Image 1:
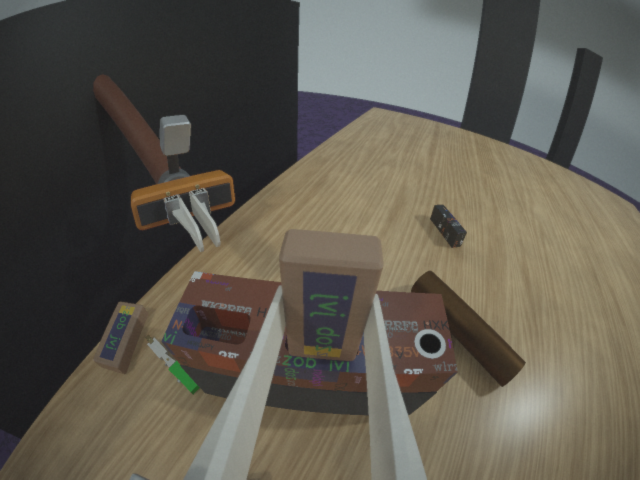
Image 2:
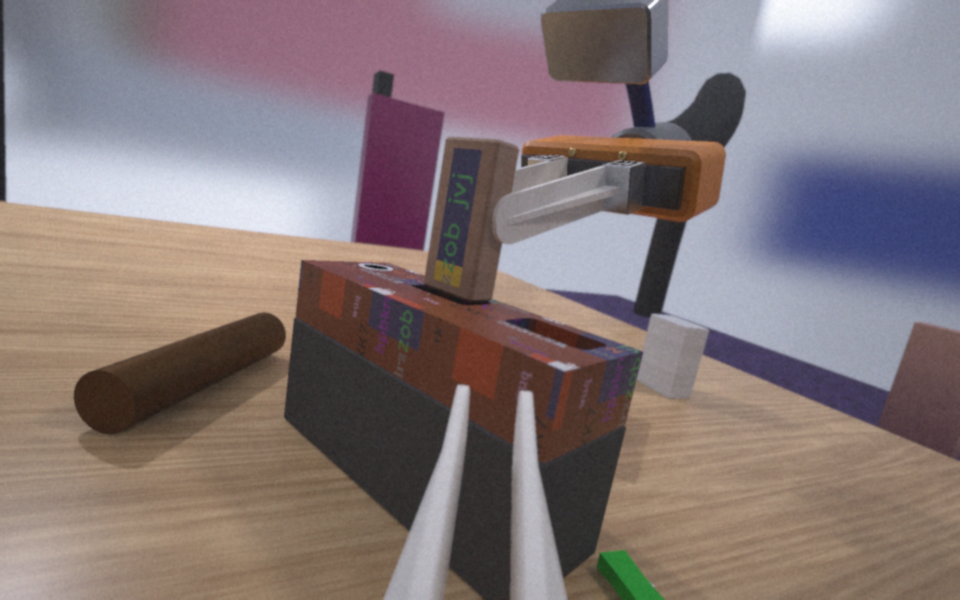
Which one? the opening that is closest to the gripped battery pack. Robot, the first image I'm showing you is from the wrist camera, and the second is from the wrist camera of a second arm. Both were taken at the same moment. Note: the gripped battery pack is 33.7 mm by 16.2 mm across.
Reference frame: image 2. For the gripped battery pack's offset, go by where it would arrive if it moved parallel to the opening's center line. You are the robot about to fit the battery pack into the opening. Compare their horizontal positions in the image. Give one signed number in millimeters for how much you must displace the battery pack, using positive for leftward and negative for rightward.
+3.0 mm
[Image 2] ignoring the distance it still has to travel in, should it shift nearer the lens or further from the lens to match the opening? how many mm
nearer the lens, 3.7 mm
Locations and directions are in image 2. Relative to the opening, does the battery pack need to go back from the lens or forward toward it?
Forward toward the lens, 3.7 mm.
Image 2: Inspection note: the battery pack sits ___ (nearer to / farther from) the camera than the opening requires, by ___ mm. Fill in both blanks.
Farther from, 3.7 mm
